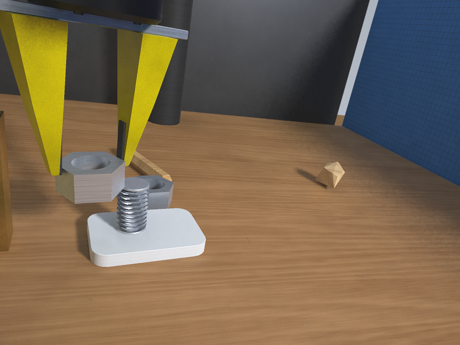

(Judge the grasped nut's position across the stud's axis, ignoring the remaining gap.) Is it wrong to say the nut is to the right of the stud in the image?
Yes
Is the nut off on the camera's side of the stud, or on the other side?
the camera's side
